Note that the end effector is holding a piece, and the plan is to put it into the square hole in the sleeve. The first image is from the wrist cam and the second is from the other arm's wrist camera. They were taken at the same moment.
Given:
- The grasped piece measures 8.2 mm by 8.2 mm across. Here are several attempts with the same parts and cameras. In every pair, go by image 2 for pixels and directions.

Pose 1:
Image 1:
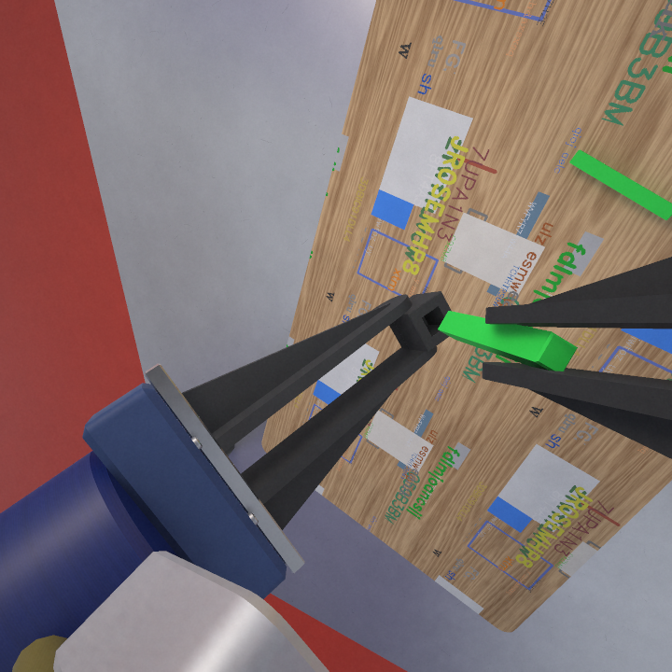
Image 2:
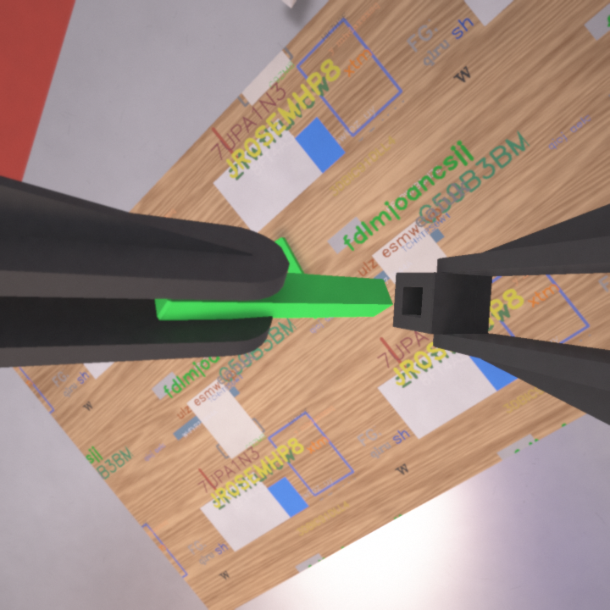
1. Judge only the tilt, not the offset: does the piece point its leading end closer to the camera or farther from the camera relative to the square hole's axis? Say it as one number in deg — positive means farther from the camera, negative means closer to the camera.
11.9
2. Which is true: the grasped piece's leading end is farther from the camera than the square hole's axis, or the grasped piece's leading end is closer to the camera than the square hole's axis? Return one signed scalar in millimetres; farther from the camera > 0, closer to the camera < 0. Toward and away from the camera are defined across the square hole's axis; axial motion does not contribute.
-1.6
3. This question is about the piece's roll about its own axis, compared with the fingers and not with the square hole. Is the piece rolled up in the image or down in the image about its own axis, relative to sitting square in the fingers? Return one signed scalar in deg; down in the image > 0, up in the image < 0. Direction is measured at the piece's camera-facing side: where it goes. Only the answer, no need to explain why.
25.1

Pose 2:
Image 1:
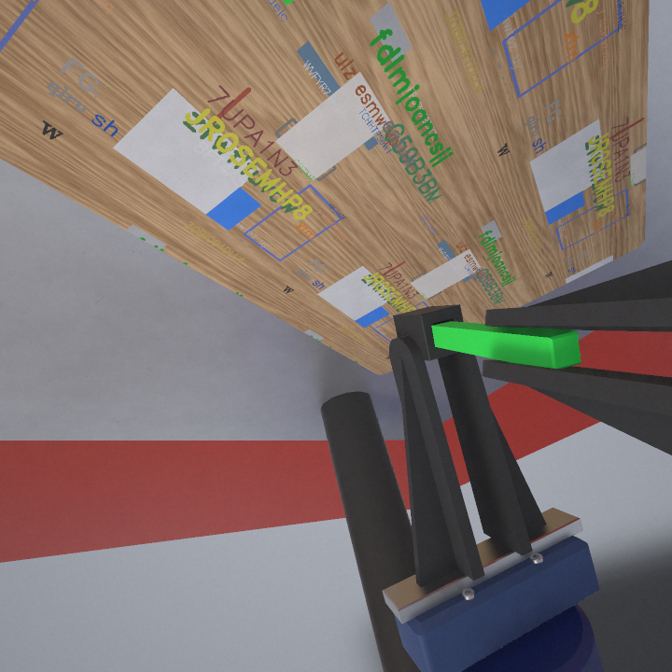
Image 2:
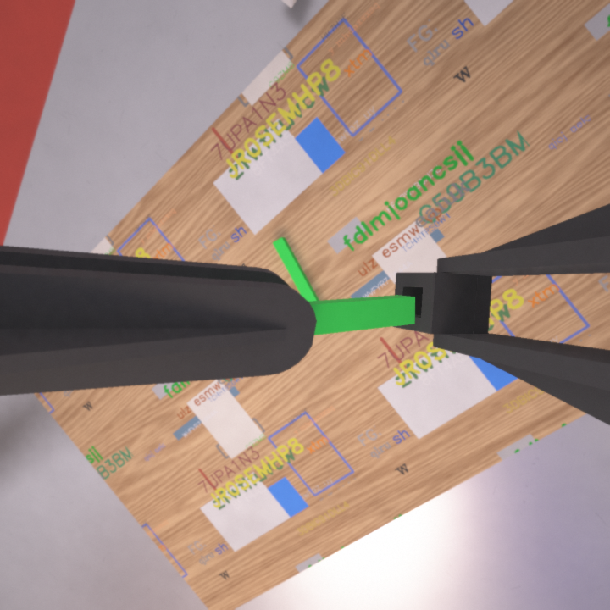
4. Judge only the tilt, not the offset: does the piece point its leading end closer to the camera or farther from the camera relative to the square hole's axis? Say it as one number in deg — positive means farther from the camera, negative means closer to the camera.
0.8
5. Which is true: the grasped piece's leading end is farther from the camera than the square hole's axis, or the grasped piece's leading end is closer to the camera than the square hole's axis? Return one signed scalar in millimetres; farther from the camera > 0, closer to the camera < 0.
0.1
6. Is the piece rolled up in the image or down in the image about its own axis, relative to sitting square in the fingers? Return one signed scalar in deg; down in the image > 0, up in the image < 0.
-14.9

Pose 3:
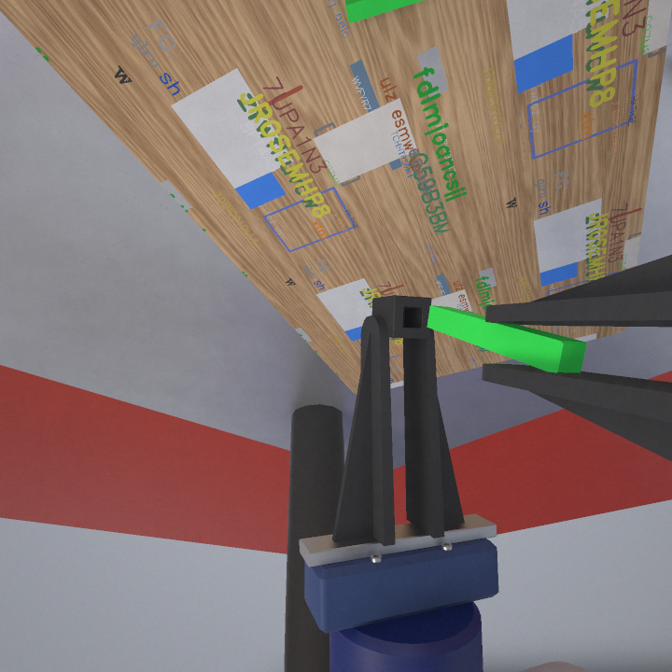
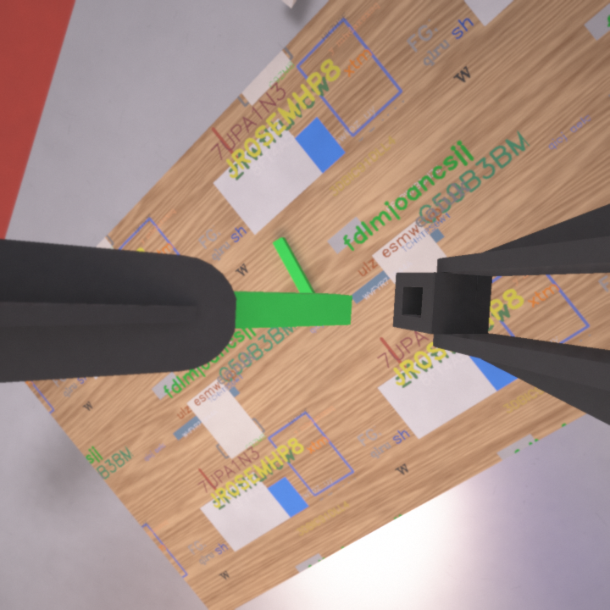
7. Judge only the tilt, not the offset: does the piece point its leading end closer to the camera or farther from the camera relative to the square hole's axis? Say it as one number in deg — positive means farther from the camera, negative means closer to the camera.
9.9
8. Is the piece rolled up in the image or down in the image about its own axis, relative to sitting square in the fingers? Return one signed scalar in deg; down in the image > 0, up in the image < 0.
0.0

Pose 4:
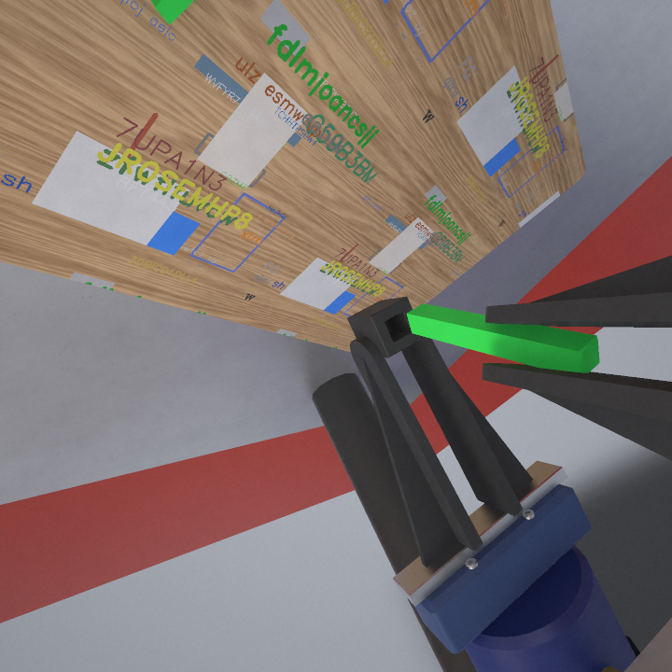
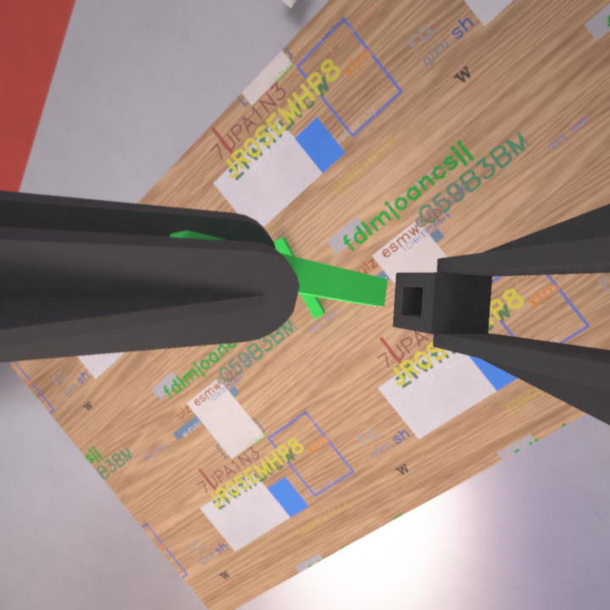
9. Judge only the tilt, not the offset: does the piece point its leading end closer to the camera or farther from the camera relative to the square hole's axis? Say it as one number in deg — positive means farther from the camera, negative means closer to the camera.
15.0
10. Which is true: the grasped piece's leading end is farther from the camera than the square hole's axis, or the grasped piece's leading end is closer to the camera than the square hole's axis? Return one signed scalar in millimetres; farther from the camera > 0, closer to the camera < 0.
2.3
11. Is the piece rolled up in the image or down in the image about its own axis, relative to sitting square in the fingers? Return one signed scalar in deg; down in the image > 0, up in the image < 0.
-30.7

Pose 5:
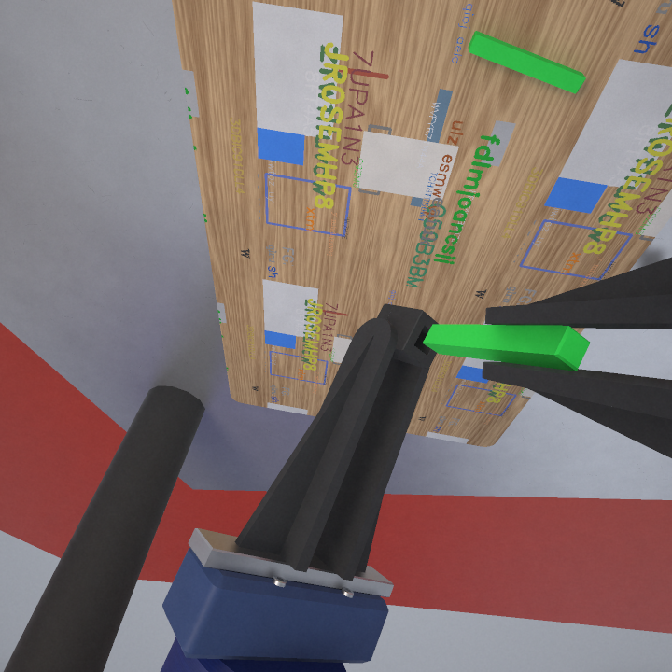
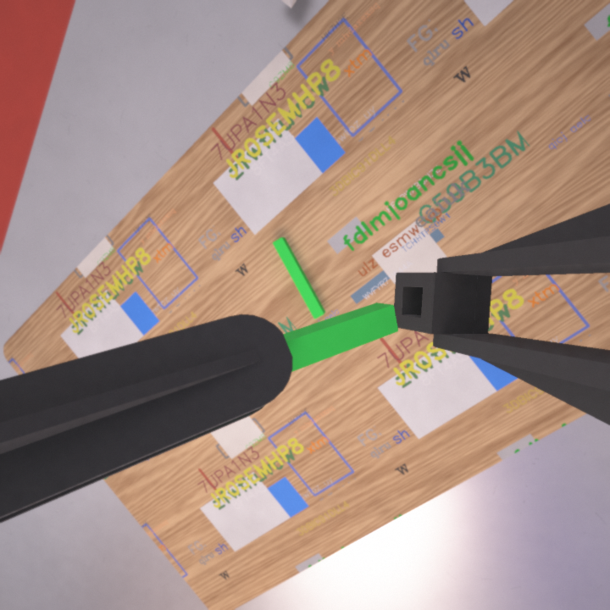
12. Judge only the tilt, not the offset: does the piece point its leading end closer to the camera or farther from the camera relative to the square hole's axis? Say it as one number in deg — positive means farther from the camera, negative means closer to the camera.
-0.6
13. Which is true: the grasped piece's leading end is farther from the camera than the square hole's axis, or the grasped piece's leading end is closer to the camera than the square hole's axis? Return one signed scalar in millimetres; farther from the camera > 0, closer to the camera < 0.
0.2
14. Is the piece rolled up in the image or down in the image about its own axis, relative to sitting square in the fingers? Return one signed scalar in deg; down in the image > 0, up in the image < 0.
27.7
